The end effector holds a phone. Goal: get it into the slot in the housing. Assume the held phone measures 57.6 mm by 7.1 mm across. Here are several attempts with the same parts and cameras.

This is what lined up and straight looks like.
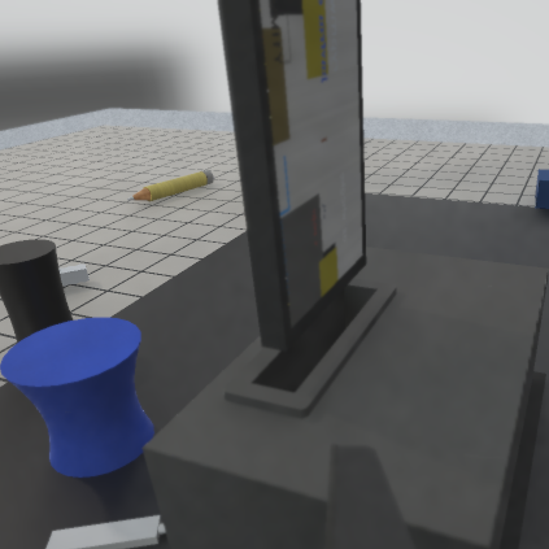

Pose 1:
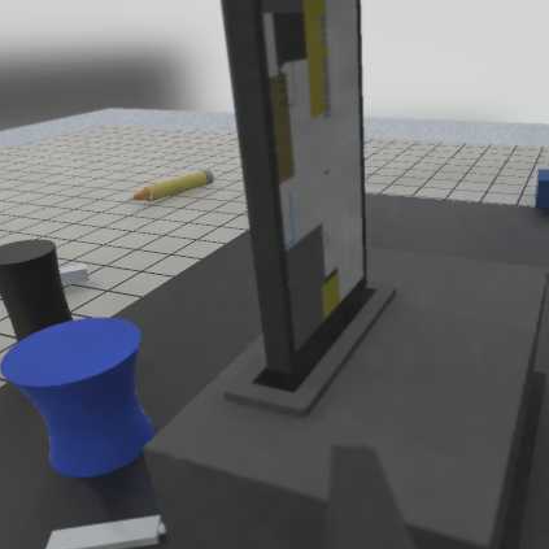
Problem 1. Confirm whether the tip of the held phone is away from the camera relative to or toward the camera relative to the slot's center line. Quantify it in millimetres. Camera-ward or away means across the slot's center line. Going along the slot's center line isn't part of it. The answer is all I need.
3 mm away
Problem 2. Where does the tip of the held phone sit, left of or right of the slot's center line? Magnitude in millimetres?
0 mm
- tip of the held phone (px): (323, 322)

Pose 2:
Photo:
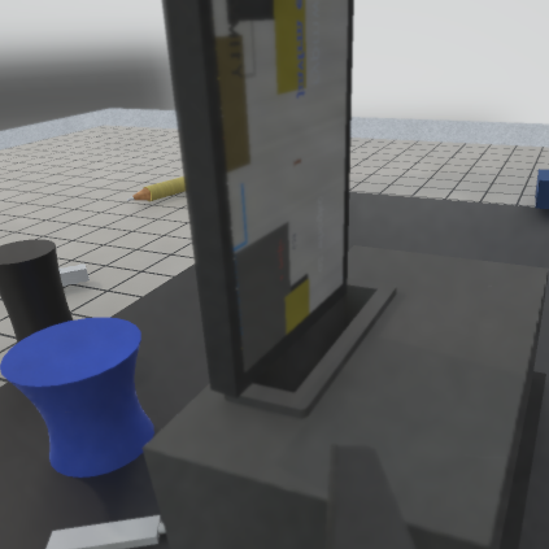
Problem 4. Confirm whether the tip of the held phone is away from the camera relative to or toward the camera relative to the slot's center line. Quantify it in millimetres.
18 mm toward
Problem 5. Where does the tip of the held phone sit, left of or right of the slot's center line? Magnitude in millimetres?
10 mm left
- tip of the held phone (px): (288, 335)

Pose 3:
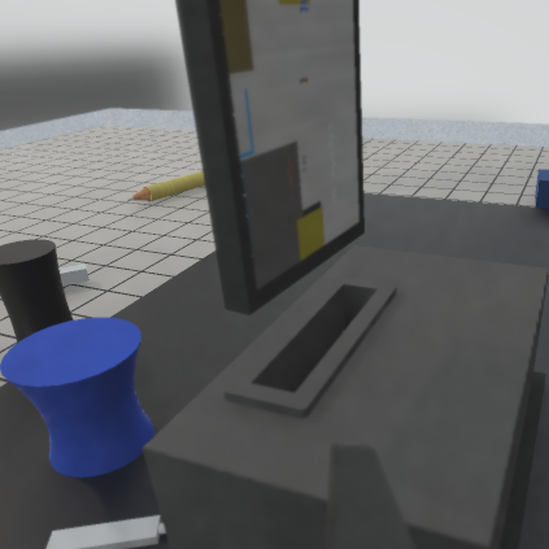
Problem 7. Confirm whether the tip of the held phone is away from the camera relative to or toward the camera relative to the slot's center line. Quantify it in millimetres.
9 mm toward
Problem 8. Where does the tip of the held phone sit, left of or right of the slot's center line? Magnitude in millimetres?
4 mm left
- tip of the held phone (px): (304, 266)

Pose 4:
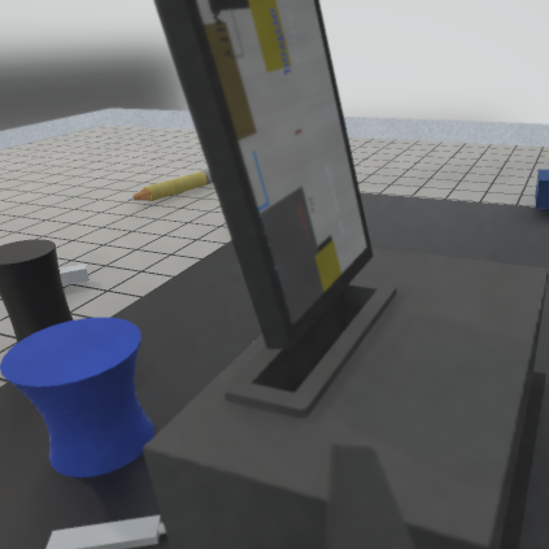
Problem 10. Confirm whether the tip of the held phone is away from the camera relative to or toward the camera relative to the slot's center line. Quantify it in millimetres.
3 mm toward
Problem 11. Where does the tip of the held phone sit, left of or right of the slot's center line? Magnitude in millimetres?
2 mm right
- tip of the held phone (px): (327, 297)

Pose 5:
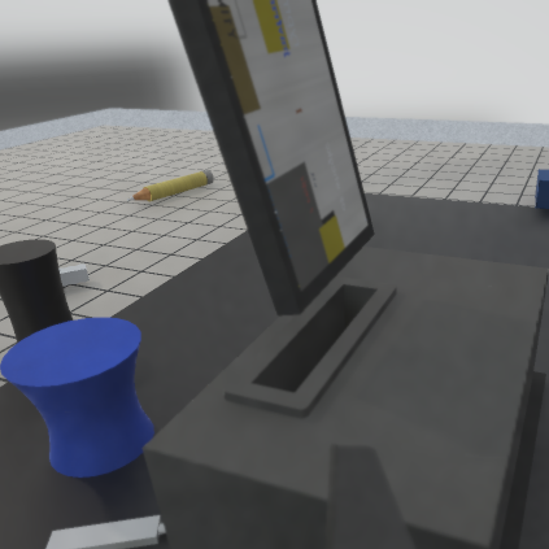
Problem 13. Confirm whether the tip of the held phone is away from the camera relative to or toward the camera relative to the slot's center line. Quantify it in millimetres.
8 mm away
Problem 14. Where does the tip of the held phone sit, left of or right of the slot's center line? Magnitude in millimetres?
4 mm right
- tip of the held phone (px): (332, 270)

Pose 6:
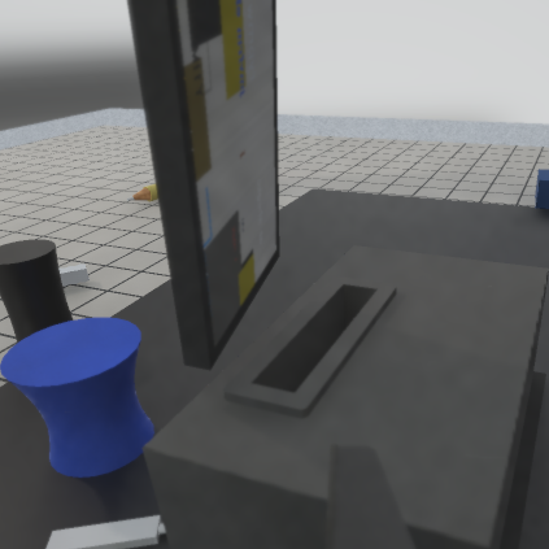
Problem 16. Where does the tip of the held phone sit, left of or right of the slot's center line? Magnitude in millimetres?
24 mm left
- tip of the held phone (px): (238, 304)

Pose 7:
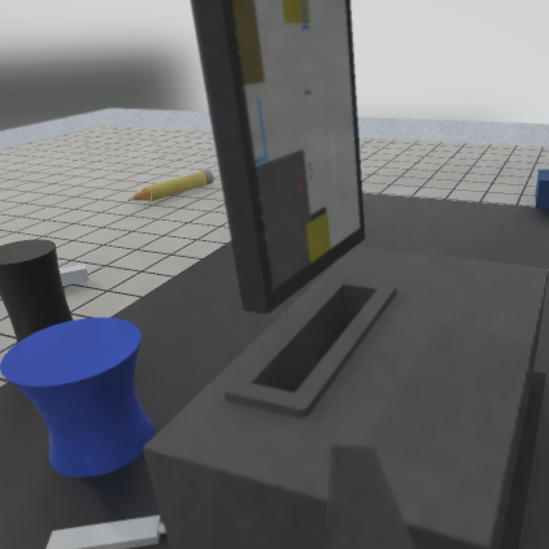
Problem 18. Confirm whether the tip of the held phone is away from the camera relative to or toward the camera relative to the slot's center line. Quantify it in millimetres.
3 mm toward
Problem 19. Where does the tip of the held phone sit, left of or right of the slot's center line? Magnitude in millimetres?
2 mm left
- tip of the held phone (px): (312, 270)
